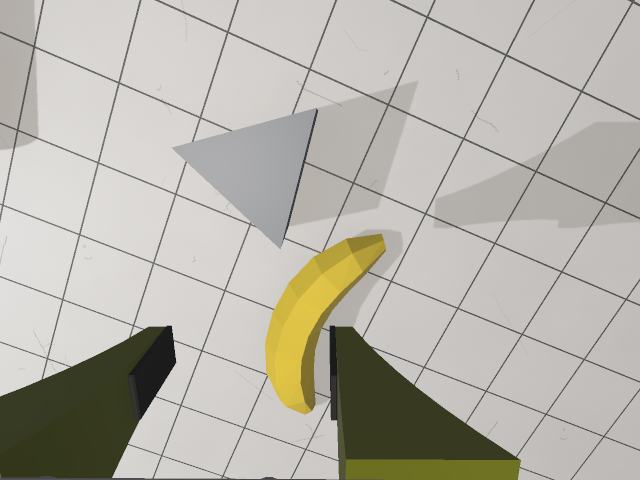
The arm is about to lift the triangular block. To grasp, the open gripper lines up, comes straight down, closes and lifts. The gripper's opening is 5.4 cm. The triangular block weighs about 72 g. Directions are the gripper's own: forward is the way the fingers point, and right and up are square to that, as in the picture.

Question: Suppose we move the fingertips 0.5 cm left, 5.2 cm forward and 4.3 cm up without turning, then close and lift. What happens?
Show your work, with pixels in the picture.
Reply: Open fingertips: [194, 196] and [316, 195]
Their height above the table: 4.7 cm
Way in: clear.
Between the pads: nothing. They close 0.4 cm short of it.
Answer: The fingers miss it, and close on air.

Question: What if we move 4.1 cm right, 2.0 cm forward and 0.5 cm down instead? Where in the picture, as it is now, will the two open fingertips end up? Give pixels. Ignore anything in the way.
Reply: [297, 328] and [433, 328]

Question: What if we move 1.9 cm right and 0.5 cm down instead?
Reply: [230, 356] and [384, 356]
